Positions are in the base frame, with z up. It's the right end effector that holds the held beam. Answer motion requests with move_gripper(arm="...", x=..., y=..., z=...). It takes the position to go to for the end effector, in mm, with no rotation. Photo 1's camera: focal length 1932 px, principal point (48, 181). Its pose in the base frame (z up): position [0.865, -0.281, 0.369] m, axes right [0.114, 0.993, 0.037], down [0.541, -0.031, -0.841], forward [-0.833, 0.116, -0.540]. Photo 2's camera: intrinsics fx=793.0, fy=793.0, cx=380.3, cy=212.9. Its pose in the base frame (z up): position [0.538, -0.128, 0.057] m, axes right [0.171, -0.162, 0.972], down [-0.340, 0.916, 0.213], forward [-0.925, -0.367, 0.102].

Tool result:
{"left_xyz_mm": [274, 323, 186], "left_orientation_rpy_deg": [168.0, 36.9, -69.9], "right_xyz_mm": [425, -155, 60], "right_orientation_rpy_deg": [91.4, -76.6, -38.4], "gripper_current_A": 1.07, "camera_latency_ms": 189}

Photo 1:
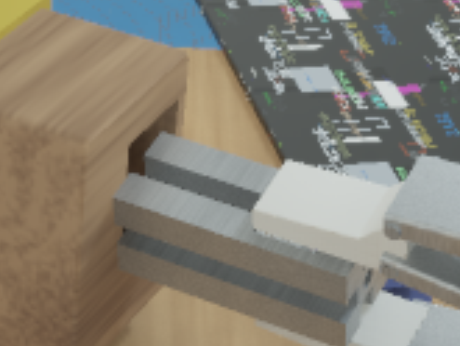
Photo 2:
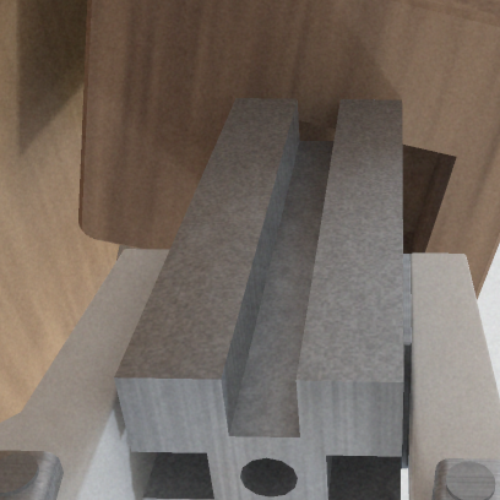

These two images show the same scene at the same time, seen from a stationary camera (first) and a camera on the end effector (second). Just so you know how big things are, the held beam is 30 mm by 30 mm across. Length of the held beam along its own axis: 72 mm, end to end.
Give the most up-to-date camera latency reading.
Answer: 189 ms
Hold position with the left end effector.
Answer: move_gripper(arm="left", x=274, y=323, z=186)
